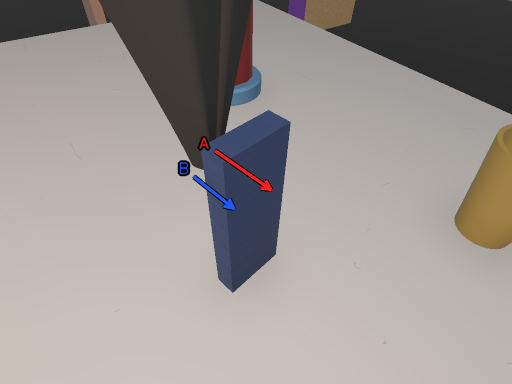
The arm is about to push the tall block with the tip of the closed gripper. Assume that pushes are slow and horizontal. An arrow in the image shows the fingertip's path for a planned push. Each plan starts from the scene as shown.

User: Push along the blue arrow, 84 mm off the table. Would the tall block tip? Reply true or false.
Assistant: true

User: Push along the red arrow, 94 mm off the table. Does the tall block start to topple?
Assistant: Yes
